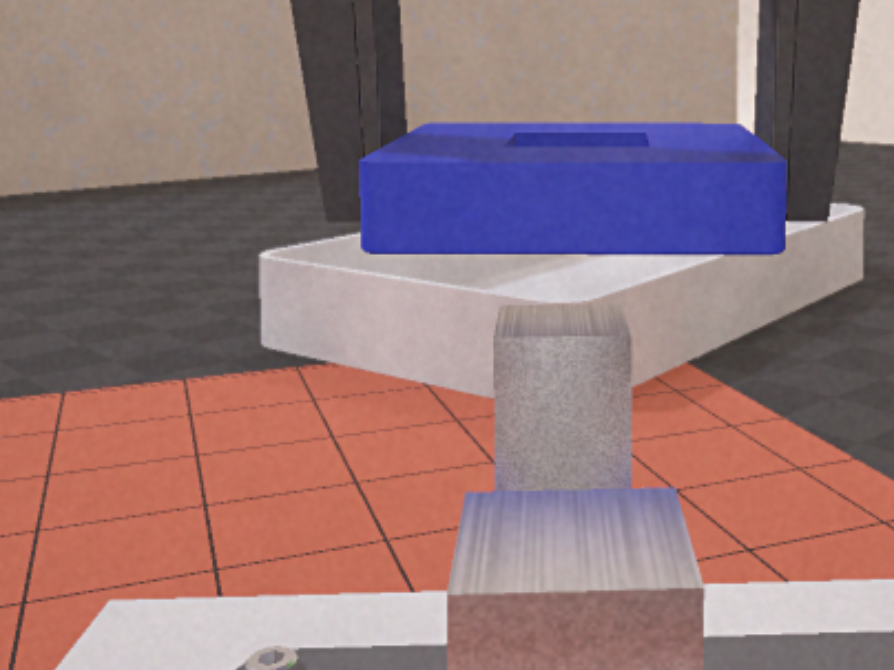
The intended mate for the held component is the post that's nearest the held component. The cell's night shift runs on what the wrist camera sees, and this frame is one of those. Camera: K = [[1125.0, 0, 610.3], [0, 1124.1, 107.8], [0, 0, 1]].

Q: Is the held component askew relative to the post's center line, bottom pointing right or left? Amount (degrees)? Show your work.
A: Bottom at [578, 217]
10 mm back along its center line: [578, 123]
If it were straight, that would be at [578, 123]
The difference has a component of 0.1 px right
At about 9.55 px/mm, that's 0.1 / 9.55 = 0.0 mm
Its top leans asin(0.0 / 10) = 0° that way
Answer: 0 deg
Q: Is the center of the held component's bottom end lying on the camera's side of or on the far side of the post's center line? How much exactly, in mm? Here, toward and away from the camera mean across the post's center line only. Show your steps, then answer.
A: Bottom at [578, 217], post at [561, 319]
Gap along the axis ≈ 8.7 mm
Pushed straight on, it lands at [579, 298]
Its miss has a component of 20.9 px away from the camera
Scale that way ≈ 2.3 px/mm
Offset = 20.9 / 2.3 = 9.1 mm
Answer: far side, 9.1 mm
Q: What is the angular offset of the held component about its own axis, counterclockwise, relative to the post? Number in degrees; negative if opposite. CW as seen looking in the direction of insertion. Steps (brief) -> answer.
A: Across its bottom, its midline runs from [397, 217] to [760, 218]
Matched to the post, that would run from [395, 219] to [758, 216]
So it's rolled about 3° clockwise
Answer: -3
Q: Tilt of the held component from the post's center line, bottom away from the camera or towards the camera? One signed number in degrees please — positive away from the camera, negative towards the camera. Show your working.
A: If it were straight, the held component would be seen about 81° from end-on
It's seen about 80° from end-on
Its top leans 81 - 80 = 1° towards the camera, so its bottom points away from the camera
Answer: 1
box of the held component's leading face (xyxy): [356, 190, 788, 255]
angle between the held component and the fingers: 13 deg
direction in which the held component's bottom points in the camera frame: [0.00, 1.00, 0.08]
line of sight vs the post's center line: 76 deg
